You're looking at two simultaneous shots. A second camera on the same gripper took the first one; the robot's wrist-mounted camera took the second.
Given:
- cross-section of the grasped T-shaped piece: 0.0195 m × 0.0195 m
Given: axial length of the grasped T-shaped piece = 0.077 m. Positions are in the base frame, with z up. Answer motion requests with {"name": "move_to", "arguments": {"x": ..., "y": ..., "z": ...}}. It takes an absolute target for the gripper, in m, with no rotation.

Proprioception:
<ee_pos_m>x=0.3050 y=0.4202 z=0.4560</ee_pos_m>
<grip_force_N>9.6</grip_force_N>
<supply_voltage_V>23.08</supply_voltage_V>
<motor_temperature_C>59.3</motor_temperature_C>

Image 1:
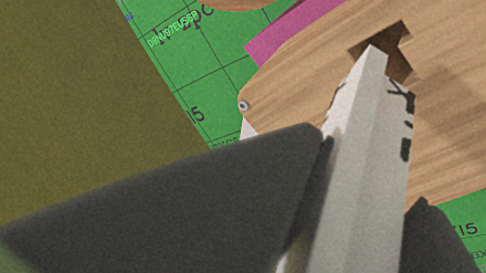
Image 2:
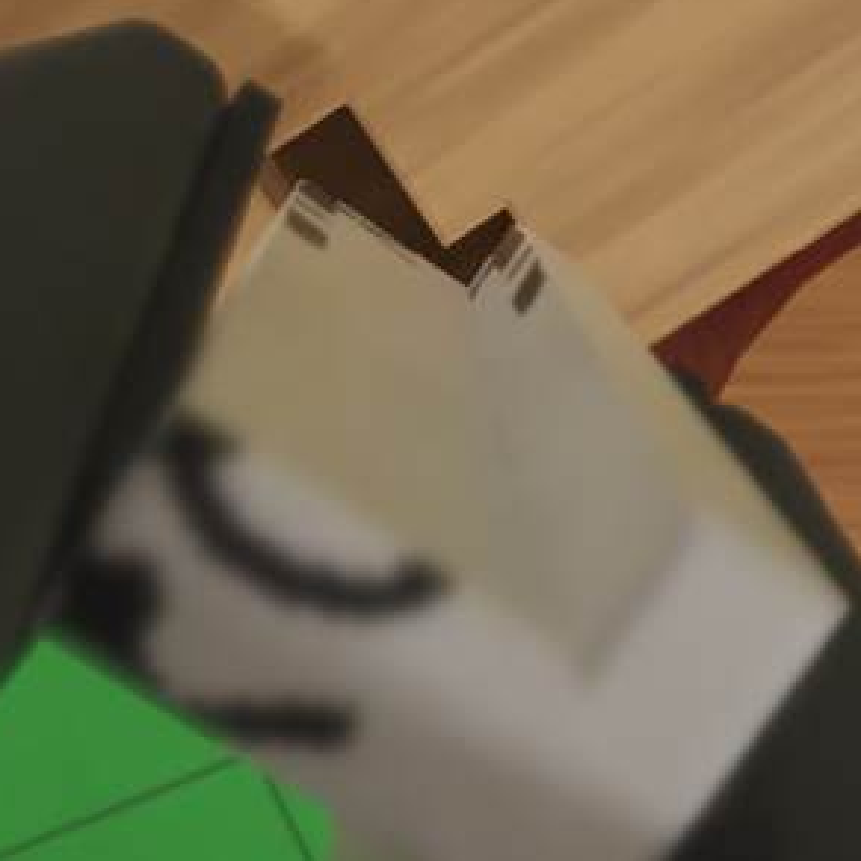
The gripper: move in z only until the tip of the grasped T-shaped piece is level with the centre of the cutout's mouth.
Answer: {"name": "move_to", "arguments": {"x": 0.3050, "y": 0.4202, "z": 0.4398}}

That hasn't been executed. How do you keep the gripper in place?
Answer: {"name": "move_to", "arguments": {"x": 0.3050, "y": 0.4202, "z": 0.4560}}
